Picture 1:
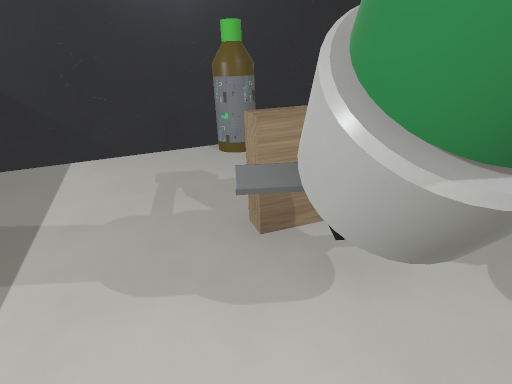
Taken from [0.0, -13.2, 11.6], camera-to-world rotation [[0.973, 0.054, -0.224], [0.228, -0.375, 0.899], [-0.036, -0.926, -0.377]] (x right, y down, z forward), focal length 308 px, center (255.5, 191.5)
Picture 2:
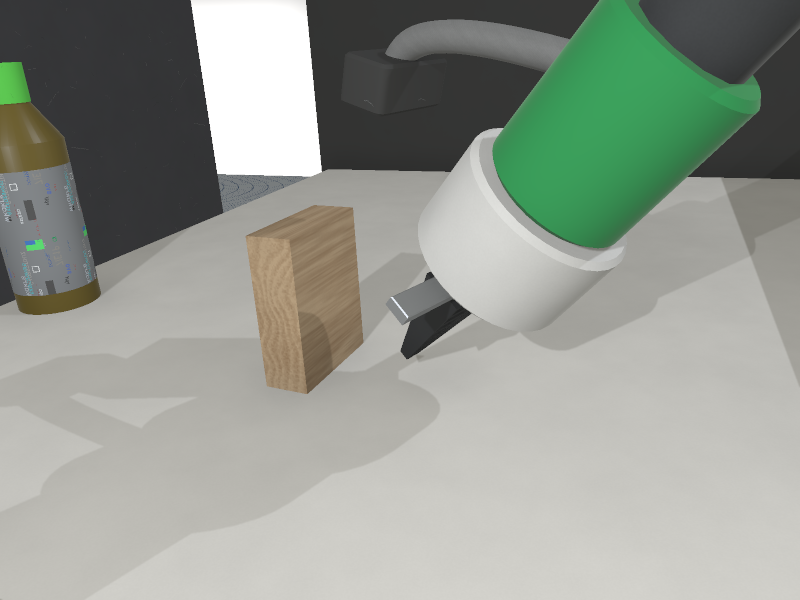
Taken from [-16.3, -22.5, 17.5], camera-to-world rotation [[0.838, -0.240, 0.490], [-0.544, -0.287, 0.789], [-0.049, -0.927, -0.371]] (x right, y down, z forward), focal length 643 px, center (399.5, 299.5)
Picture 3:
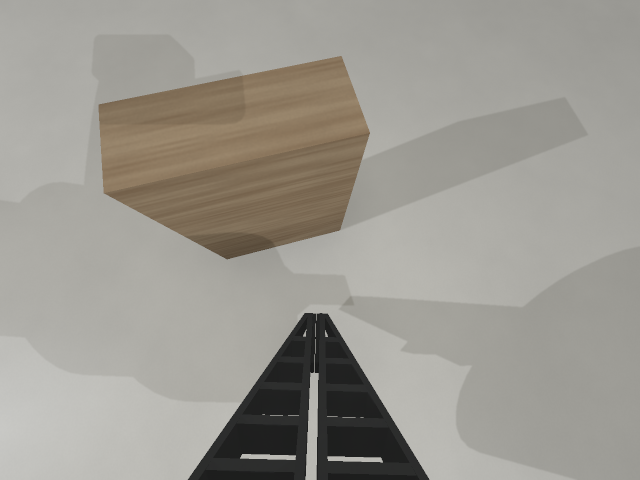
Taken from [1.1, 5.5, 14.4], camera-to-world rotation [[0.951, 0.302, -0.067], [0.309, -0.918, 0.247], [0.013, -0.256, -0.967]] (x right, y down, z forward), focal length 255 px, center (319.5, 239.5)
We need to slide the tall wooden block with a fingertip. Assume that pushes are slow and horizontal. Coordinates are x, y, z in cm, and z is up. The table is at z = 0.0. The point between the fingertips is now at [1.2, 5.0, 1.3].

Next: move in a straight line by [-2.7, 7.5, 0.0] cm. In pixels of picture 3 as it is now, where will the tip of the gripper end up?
[313, 172]

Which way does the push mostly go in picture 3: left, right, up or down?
up

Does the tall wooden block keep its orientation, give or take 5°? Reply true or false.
false
